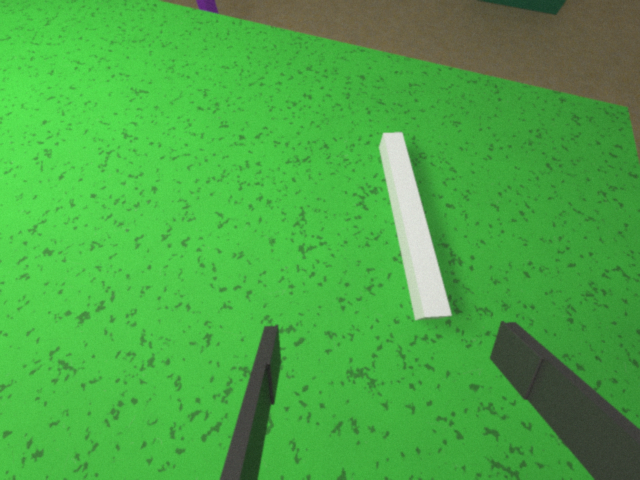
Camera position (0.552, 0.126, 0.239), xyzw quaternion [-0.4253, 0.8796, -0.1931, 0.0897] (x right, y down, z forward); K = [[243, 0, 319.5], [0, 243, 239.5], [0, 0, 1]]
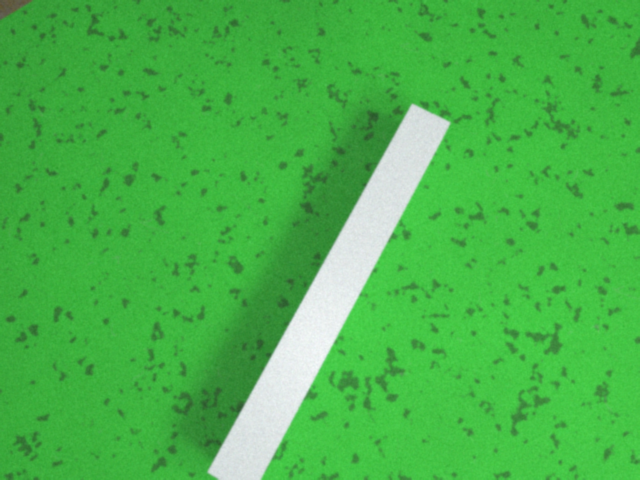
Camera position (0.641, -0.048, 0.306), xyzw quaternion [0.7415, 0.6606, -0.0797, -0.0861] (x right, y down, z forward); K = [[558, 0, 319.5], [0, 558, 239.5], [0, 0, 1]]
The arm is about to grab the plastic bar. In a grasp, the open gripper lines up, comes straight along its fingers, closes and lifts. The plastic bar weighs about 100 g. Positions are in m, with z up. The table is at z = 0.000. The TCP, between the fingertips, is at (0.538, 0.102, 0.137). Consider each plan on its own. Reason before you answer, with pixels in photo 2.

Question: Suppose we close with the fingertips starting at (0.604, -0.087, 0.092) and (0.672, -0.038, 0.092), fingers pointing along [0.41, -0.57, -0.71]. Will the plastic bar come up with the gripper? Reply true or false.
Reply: Open fingertips: (211, 287) and (359, 458)
Their height above the table: 0.092 m
Way in: clear.
Between the pads: nothing. They close 0.088 m short of it.
Answer: false

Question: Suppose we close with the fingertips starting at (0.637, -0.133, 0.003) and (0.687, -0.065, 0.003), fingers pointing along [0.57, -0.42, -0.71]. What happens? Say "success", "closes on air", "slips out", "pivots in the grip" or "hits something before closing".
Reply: Open fingertips: (161, 385) and (299, 470)
Their height above the table: 0.003 m
Way in: a finger hits the table at (310, 453).
Answer: hits something before closing

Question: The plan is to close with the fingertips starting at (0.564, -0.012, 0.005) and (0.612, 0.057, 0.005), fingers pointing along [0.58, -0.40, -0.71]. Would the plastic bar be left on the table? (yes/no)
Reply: Open fingertips: (369, 224) and (508, 296)
Their height above the table: 0.005 m
Way in: a finger hits the plastic bar at (396, 169).
Answer: yes

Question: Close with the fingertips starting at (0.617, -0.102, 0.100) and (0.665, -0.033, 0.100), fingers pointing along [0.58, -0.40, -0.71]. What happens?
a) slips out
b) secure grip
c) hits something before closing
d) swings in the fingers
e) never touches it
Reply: Open fingertips: (167, 324) and (371, 439)
Their height above the table: 0.100 m
Way in: clear.
Between the pads: nothing. They close 0.100 m to the side of it.
Answer: e
